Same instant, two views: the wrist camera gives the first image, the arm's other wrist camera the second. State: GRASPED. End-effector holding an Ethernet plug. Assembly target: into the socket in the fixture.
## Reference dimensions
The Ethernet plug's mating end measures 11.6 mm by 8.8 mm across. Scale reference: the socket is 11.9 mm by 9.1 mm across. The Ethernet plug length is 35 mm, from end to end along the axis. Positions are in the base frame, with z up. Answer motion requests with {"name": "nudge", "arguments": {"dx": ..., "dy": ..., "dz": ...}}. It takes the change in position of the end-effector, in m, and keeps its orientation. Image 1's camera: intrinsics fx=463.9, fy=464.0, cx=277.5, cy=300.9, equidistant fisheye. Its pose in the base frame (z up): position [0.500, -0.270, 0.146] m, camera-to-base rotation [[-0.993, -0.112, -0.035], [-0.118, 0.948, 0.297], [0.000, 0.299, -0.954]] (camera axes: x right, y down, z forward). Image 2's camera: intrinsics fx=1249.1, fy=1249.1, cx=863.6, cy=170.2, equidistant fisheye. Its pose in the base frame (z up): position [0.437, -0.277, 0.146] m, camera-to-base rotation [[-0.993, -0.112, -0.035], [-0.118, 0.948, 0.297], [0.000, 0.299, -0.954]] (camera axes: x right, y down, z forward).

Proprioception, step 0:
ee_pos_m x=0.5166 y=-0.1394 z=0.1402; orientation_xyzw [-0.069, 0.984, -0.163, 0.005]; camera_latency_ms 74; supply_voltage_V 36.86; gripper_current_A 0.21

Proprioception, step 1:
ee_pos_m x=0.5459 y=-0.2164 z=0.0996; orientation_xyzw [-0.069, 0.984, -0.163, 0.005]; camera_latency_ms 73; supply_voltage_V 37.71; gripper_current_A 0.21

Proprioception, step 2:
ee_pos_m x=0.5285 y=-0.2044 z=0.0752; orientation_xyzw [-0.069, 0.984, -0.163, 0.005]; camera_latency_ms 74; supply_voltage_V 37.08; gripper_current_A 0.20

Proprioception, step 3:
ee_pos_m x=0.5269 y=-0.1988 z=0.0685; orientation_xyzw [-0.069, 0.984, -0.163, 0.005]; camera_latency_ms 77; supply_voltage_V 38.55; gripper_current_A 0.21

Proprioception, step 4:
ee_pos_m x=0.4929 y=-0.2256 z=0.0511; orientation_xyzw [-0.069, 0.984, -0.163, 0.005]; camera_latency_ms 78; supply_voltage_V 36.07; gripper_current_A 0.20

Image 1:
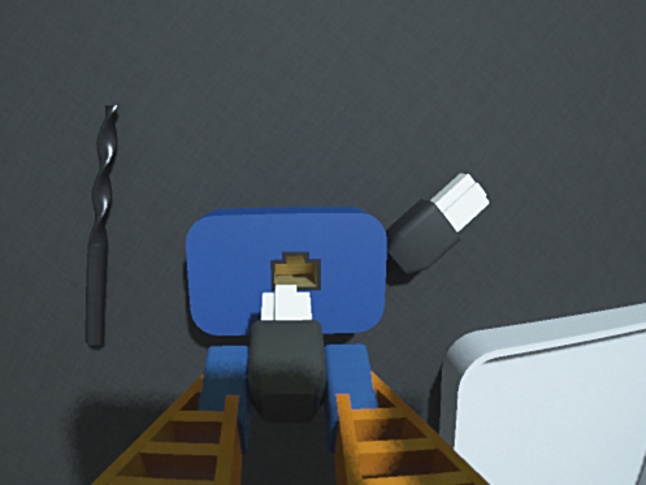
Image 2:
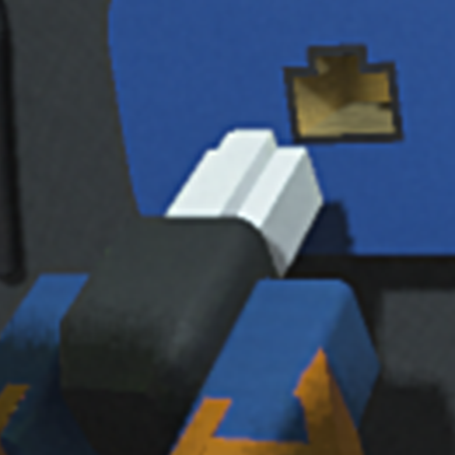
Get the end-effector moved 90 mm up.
{"name": "nudge", "arguments": {"dx": 0.0000, "dy": 0.0000, "dz": 0.0900}}
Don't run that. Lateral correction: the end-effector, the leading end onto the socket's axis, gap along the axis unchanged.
{"name": "nudge", "arguments": {"dx": -0.0025, "dy": -0.0038, "dz": 0.0000}}
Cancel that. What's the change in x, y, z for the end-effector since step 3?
x=-0.0340 y=-0.0268 z=-0.0174
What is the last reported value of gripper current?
0.20 A
